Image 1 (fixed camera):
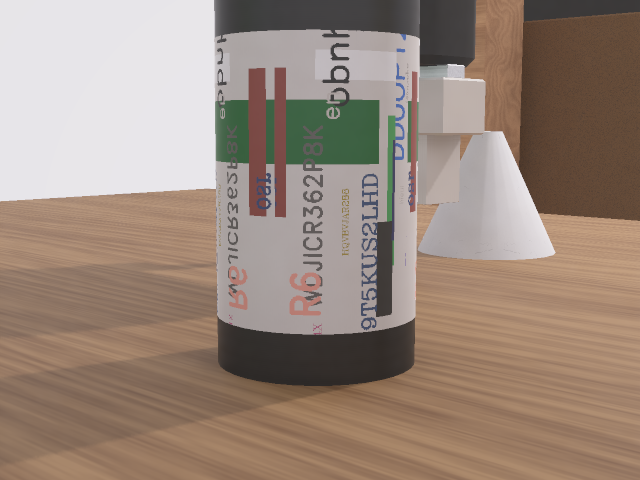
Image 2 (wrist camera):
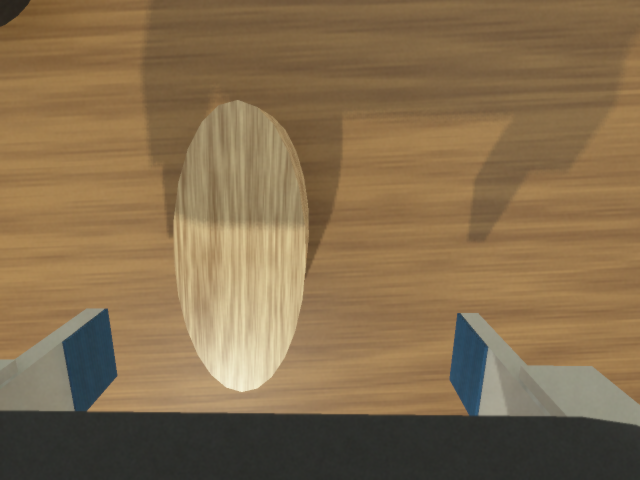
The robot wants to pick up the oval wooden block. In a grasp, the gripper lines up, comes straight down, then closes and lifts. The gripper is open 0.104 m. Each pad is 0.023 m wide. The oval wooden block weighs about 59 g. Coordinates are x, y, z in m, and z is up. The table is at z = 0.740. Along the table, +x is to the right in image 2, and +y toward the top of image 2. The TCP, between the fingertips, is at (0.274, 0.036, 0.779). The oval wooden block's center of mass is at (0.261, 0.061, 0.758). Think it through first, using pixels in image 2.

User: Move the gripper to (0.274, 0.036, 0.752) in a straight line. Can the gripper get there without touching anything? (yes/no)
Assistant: Path of the gripper's tip: (283, 344) to (290, 306)
Height above the table: 0.039 m to 0.012 m
Nothing is in the way.
Answer: yes
